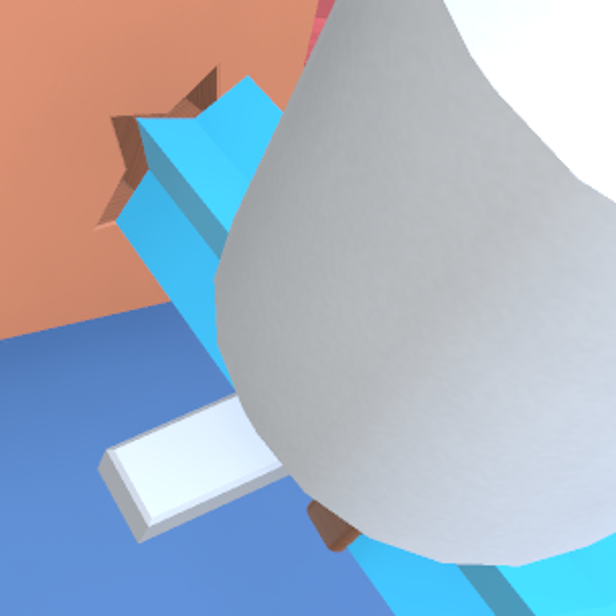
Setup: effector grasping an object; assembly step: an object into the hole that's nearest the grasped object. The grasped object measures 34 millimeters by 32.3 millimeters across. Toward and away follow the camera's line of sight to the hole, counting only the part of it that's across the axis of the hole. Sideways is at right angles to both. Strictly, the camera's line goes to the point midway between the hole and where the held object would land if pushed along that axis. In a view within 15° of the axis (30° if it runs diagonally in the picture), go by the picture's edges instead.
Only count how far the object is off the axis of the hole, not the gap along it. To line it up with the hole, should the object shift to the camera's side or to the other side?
the other side
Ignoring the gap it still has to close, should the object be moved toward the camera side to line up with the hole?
No
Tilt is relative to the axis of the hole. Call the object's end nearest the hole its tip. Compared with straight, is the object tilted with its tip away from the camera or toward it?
It's tilted with its tip away from the camera.
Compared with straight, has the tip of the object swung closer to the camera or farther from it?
farther
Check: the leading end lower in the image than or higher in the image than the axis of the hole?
Higher
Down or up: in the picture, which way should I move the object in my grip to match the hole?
down
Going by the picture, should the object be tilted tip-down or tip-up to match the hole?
tip-down
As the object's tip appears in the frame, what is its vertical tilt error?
Tip tilted up
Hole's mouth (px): [175, 161]
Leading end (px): [198, 164]
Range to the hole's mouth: 27.7 cm
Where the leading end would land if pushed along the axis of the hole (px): [152, 124]
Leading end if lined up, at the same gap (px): [220, 201]
